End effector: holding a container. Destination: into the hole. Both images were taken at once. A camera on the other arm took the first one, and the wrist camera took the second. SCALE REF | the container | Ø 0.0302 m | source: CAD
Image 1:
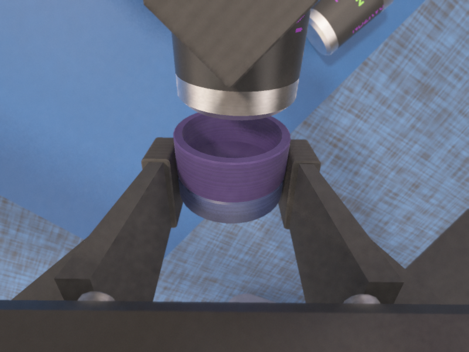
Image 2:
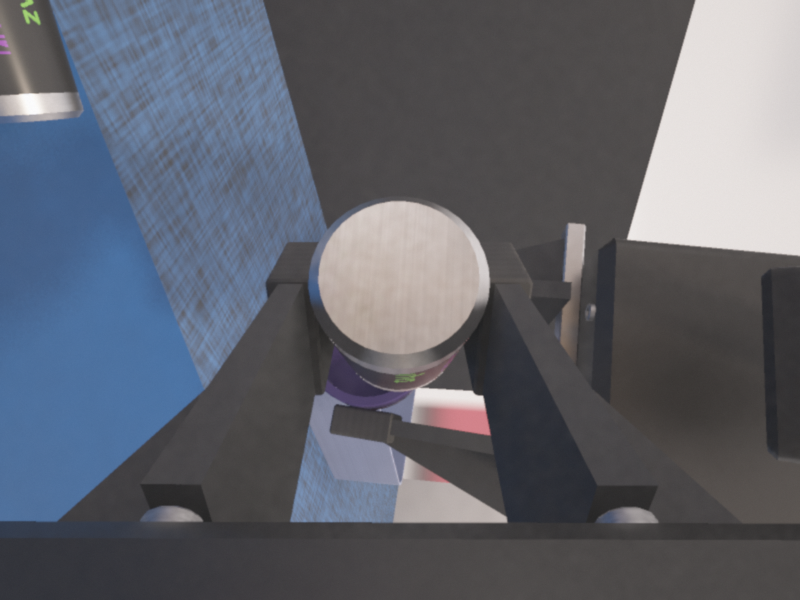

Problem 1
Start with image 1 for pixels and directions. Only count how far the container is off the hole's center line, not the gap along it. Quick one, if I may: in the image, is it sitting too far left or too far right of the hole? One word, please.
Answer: right

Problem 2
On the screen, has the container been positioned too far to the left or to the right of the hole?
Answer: It has been positioned too far to the right.

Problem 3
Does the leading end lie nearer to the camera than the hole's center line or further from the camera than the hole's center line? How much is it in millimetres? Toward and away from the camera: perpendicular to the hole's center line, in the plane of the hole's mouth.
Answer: nearer, 9.1 mm

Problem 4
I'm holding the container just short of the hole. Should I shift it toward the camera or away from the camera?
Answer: I should shift it away from the camera.
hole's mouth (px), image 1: [232, 130]
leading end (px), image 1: [236, 98]
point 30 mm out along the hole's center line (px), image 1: [235, 24]
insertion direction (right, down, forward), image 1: [-0.03, 0.80, 0.60]
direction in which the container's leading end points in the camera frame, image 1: [-0.03, 0.80, 0.60]
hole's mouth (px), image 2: [367, 341]
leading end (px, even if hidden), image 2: [398, 333]
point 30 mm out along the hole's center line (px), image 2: [359, 317]
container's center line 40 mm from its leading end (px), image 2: [398, 289]
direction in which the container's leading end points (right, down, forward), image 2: [0.00, 0.27, 0.96]
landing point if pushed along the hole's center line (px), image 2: [398, 343]
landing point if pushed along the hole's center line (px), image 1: [234, 145]

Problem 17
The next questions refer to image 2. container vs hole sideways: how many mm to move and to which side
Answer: 9.2 mm, left

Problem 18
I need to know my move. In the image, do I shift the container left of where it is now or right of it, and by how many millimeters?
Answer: Left of it, 9.2 mm

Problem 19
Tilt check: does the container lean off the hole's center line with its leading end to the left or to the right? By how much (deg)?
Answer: 0.0°
